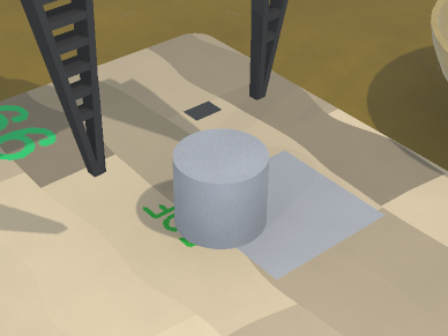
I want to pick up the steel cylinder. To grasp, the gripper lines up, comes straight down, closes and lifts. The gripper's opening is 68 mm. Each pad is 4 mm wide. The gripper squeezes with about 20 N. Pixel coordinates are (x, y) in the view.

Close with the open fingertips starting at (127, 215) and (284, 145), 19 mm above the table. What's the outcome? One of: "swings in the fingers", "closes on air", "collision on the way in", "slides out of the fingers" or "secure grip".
secure grip
